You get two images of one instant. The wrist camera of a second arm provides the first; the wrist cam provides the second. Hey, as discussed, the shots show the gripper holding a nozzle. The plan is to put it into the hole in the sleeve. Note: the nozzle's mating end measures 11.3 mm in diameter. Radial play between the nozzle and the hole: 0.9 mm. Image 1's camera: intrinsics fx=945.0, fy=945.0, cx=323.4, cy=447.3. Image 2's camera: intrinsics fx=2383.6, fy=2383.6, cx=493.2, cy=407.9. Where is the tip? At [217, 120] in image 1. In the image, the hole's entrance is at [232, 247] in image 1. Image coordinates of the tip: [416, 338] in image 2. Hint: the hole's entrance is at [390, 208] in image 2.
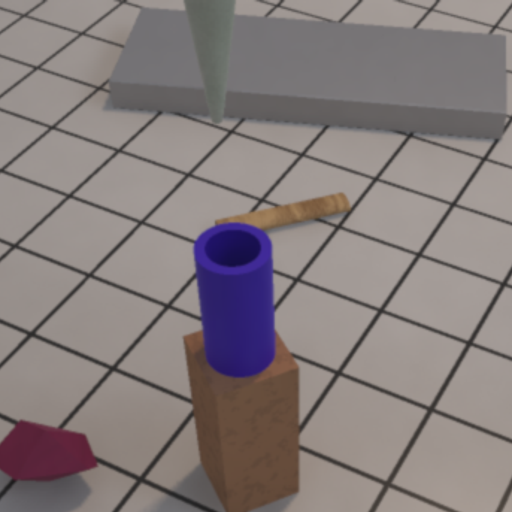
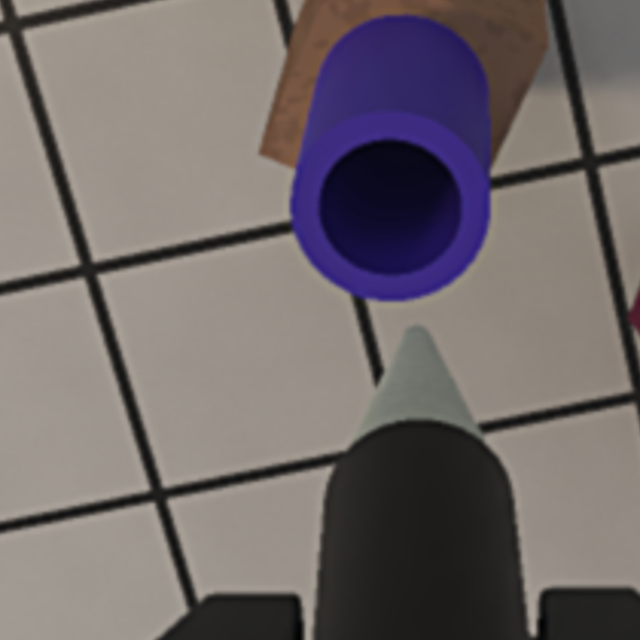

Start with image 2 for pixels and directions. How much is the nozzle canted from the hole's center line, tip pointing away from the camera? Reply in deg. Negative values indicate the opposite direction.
+3
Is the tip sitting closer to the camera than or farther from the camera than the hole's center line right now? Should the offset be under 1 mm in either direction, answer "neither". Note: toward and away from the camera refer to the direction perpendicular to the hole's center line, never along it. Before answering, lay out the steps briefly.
Image 2: tip at [416, 338], hole at [390, 208]
Image 1: tip at [217, 120], hole at [232, 247]
Let g be the gap along the axis, d the offset away from image 2's camera, and s the offset to the right in image 2
s ≈ 3.1 mm
In image 2 it looks 9.7 mm out along the axis: 0.32 g + 0.95 d - 0.02 s = 9.7
In image 1 it looks 25.0 mm out along the axis: 0.76 g + 0.51 d - 0.4 s = 25.0
Solving: g = 35.7 mm, d = -1.7 mm
Answer: closer
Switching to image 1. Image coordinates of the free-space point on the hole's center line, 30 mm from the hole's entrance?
[224, 134]
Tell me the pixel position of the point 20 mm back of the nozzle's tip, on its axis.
[211, 26]
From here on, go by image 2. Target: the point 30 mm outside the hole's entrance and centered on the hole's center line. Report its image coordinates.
[376, 330]
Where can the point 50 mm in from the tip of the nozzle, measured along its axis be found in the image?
[420, 620]
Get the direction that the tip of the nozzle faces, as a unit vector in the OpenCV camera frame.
[-0.04, -0.35, 0.94]
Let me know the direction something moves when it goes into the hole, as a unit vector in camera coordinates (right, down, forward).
[0.00, -0.40, 0.92]
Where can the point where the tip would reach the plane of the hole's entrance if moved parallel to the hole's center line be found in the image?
[426, 191]
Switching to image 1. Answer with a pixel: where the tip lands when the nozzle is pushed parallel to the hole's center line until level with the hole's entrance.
[228, 258]
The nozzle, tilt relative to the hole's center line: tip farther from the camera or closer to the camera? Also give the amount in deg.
farther, 4°
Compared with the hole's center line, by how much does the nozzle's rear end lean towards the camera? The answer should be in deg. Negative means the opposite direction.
+4
